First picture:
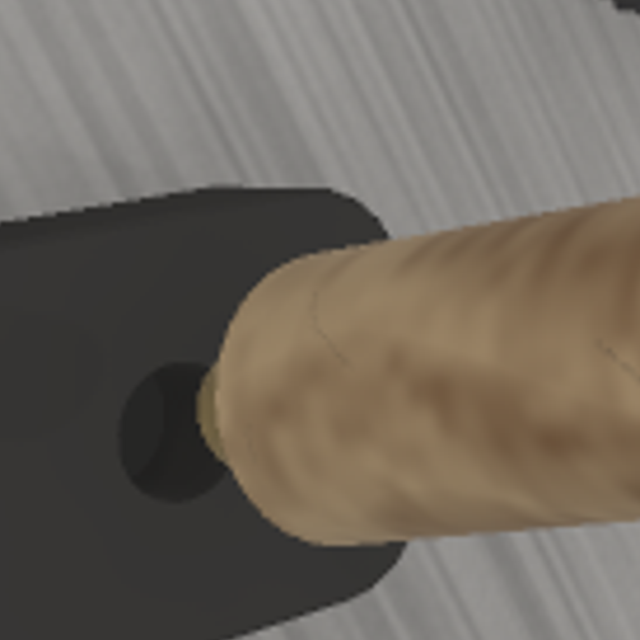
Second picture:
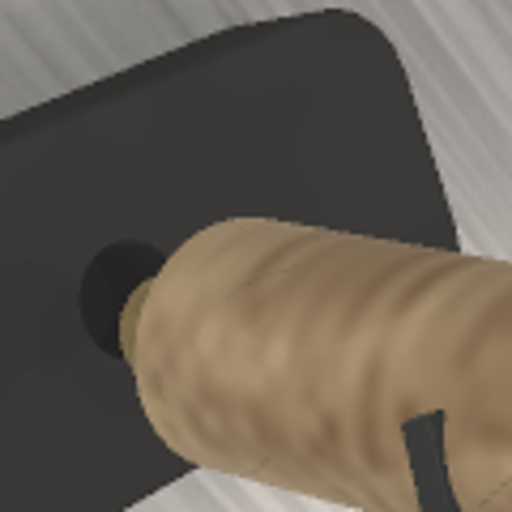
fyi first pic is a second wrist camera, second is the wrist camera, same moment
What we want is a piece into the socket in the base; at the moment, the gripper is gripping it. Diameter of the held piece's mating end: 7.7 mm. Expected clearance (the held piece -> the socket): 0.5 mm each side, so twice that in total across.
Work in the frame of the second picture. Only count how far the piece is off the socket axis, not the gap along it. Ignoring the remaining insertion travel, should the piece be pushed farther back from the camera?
Yes.
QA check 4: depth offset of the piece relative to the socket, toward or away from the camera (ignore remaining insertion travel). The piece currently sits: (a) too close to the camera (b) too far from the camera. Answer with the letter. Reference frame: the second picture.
a
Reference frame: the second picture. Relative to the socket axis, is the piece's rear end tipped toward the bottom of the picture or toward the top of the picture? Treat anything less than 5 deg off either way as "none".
down
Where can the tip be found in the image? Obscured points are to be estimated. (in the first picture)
[248, 409]
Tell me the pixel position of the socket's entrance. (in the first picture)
[180, 432]
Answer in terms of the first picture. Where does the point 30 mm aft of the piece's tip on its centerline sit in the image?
[579, 366]
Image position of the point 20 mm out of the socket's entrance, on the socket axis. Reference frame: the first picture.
[371, 460]
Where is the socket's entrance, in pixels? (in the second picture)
[132, 300]
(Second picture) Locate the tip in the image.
[164, 327]
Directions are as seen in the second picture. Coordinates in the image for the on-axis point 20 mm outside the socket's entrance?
[308, 291]
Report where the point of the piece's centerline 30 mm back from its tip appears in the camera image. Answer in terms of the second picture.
[453, 392]
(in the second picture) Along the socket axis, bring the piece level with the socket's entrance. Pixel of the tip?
[120, 328]
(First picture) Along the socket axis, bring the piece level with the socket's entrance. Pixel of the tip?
[201, 403]
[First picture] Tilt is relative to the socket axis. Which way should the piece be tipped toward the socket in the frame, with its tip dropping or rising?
rising
